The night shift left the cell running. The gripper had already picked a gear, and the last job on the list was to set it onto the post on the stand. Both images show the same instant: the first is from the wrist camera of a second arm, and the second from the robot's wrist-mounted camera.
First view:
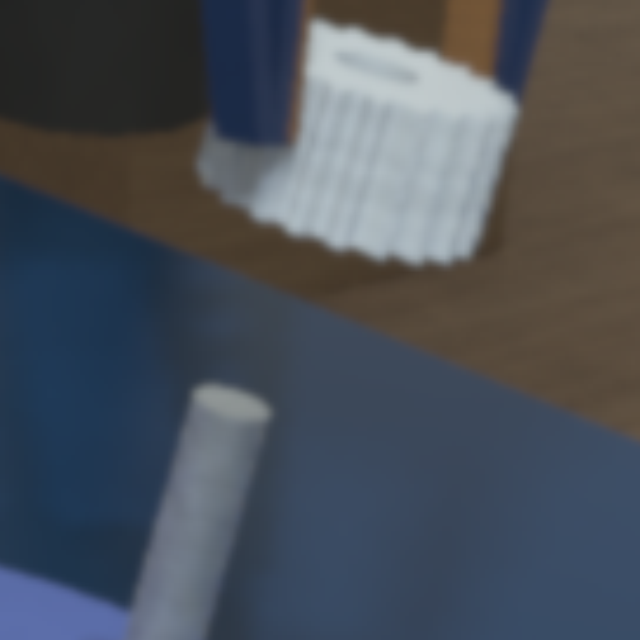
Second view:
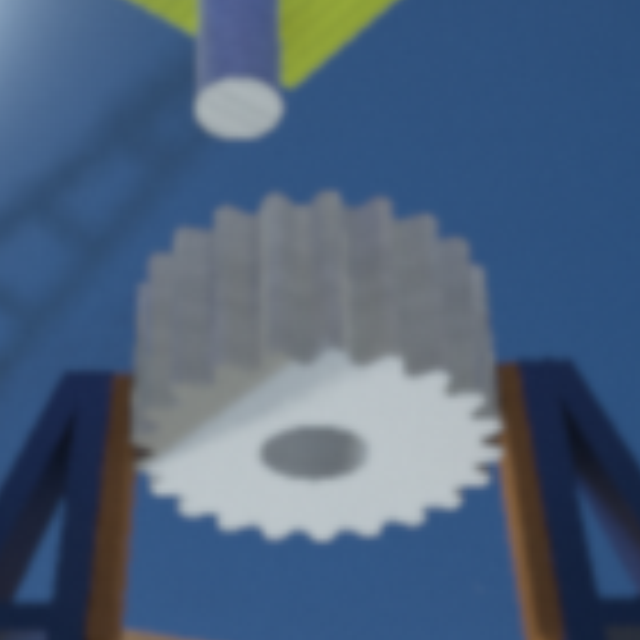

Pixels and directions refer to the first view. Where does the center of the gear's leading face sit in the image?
[336, 205]

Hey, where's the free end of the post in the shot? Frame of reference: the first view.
[232, 403]

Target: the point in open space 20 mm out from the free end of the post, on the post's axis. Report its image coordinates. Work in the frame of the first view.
[284, 224]

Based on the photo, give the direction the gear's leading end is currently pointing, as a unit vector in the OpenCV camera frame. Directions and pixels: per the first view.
[-0.27, 0.94, 0.20]

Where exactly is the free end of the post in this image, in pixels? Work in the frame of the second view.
[238, 109]

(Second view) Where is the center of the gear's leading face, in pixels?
[310, 302]

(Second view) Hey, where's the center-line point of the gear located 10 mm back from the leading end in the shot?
[313, 398]

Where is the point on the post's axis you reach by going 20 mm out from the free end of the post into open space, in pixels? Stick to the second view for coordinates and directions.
[237, 276]

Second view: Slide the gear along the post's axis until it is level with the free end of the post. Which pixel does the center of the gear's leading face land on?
[304, 114]

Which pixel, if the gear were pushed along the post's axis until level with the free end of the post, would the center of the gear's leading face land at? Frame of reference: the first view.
[278, 402]

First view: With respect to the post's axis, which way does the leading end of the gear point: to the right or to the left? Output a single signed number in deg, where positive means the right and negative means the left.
0

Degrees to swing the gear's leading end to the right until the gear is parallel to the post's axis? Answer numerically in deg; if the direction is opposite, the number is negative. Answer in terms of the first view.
0
